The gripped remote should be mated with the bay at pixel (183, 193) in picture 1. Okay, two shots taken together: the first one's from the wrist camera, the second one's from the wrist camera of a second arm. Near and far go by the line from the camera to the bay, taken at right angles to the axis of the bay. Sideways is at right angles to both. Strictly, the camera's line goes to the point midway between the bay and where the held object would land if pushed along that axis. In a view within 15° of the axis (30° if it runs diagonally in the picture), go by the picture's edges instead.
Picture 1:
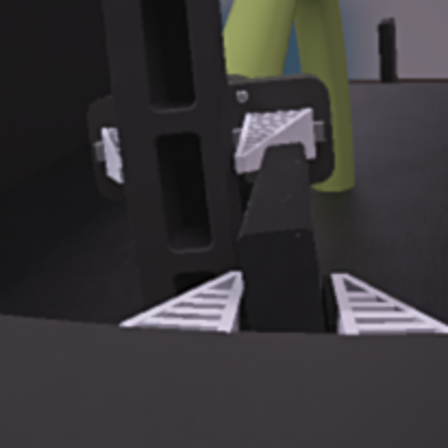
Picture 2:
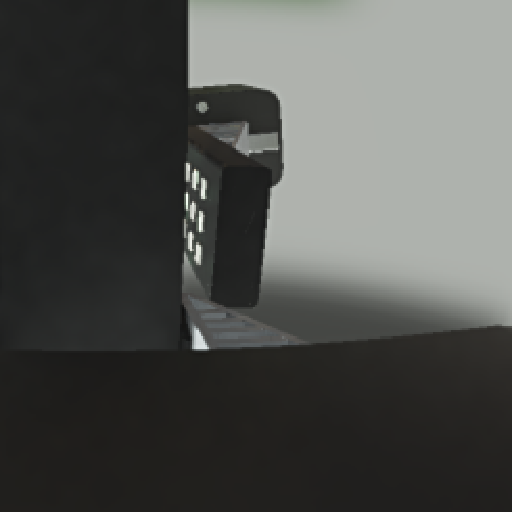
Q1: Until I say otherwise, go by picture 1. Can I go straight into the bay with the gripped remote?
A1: Not yet. Move the gripped remote 34.1 mm to the left and 1.0 mm toward the top of the picture. Then slide it straight in.
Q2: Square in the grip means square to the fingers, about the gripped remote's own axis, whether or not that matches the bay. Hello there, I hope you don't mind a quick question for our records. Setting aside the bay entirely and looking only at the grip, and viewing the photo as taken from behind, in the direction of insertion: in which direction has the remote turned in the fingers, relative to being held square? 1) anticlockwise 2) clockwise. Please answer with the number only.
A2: 1
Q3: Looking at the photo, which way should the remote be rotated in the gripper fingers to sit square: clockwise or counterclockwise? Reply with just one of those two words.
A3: clockwise
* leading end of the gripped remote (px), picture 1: (291, 199)
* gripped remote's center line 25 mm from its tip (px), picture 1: (290, 222)
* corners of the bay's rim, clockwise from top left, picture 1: (154, 137), (199, 133), (212, 248), (169, 251)
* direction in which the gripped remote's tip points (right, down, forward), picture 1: [0.02, -0.17, 0.98]
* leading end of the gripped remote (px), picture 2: (241, 239)
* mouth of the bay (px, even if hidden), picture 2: (99, 261)
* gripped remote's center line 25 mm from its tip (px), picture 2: (219, 214)
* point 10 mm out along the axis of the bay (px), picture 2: (98, 248)
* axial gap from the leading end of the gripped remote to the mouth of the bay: 2.7 mm
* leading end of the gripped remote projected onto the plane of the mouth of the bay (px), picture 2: (243, 243)
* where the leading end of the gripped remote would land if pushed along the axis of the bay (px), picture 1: (291, 197)
